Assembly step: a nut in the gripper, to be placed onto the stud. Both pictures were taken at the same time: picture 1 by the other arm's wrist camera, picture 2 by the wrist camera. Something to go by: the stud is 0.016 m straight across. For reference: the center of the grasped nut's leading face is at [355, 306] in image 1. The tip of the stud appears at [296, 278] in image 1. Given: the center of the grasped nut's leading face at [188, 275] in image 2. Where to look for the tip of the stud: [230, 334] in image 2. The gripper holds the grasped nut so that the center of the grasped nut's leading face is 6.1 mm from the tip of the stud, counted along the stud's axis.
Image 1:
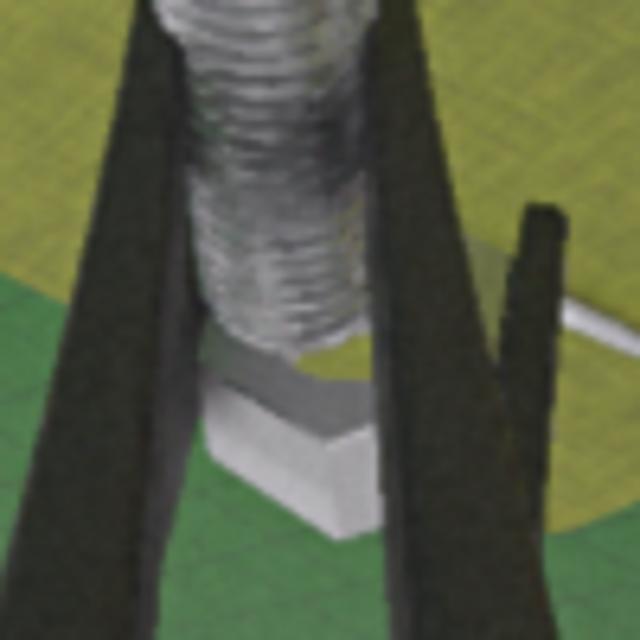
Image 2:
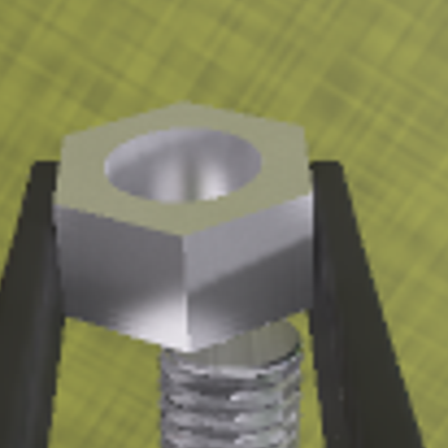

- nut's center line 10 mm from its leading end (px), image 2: [184, 194]
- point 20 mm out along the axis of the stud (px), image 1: [309, 400]
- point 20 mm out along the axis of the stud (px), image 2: [232, 161]
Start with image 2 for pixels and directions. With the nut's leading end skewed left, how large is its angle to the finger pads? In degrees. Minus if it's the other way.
-2.7
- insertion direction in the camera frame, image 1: [-0.07, -0.66, -0.75]
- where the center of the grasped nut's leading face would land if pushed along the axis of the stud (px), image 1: [352, 266]
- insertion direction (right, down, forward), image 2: [0.01, 0.92, 0.38]
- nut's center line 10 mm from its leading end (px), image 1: [363, 377]
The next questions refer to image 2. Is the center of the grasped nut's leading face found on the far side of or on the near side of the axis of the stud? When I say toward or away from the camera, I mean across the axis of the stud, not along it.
far side
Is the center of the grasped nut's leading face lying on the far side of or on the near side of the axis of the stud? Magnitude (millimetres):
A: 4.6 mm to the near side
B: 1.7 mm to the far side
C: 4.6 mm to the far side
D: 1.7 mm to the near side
B
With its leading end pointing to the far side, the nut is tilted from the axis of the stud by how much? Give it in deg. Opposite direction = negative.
6.1
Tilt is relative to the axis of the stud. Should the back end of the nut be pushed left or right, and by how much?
Right, 2.5°
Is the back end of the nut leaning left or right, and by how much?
Left, 2.5°
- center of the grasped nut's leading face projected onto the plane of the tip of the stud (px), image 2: [188, 326]
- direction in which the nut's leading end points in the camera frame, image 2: [0.06, 0.88, 0.47]
